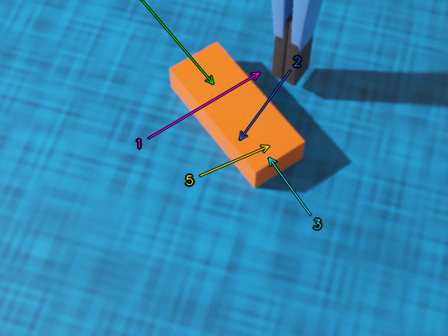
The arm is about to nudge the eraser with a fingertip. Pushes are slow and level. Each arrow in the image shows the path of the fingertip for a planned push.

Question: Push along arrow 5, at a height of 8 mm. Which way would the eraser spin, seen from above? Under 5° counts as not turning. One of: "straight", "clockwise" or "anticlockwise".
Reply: anticlockwise

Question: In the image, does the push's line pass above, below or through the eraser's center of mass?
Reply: Below it

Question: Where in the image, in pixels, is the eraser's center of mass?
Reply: (235, 112)

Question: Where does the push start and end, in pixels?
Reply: From (200, 175) to (268, 146)
